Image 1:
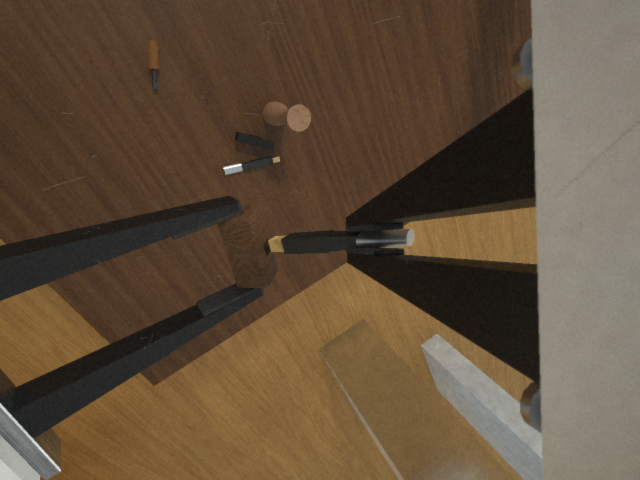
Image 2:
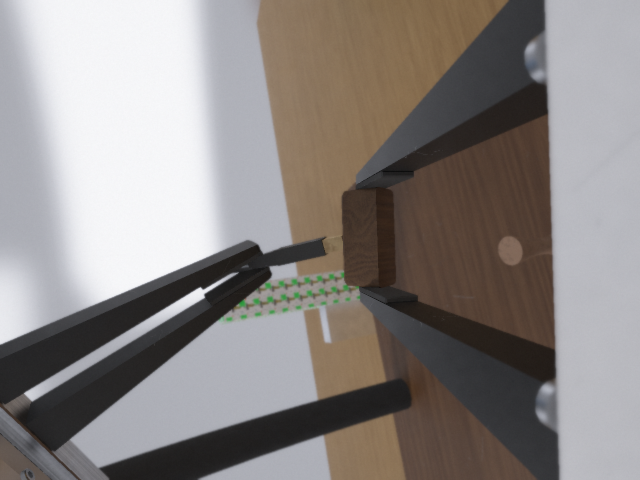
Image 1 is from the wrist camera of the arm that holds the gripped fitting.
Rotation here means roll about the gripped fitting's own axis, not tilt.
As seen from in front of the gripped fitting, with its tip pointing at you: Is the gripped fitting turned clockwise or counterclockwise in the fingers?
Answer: clockwise
